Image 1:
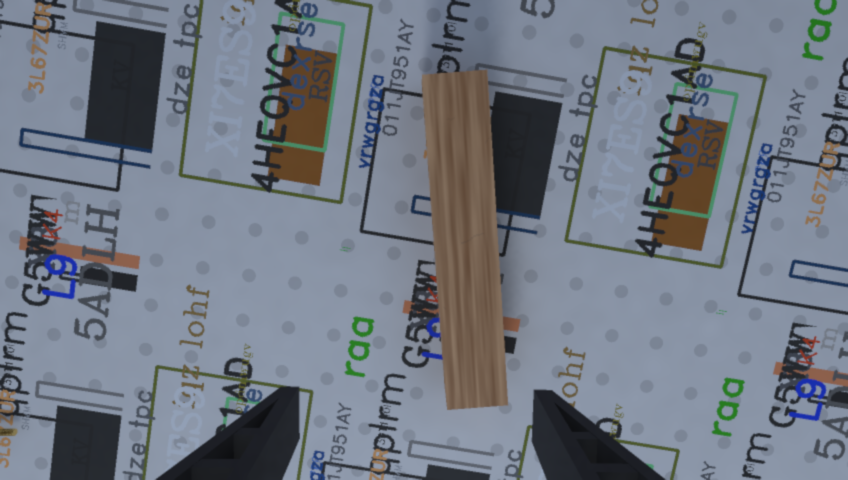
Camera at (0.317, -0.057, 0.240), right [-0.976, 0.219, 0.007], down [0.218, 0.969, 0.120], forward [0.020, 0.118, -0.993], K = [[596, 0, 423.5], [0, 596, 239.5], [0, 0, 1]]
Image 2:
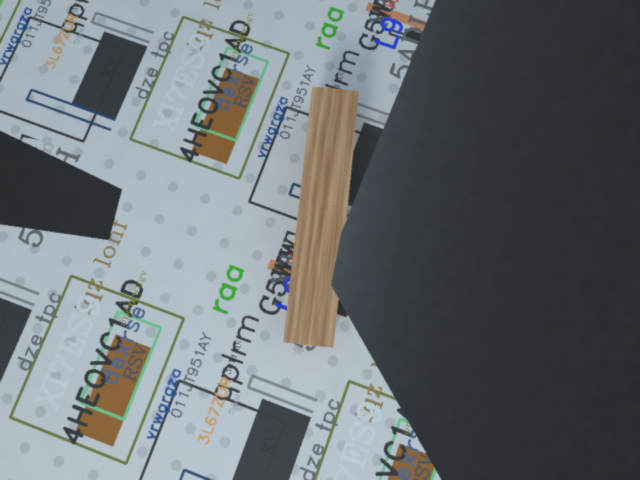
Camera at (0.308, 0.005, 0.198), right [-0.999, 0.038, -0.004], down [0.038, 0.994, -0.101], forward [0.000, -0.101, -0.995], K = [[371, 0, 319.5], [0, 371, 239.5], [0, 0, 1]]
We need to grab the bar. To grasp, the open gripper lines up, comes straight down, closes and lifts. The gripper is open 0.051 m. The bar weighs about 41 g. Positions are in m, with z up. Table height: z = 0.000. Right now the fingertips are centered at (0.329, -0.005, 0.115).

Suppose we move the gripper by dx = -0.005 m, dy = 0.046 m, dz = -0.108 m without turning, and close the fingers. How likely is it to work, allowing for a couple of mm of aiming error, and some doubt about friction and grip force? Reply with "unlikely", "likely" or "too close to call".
unlikely

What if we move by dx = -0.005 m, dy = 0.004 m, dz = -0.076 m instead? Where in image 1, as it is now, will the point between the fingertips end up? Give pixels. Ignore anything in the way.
(434, 333)

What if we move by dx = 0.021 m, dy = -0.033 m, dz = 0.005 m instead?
(282, 294)
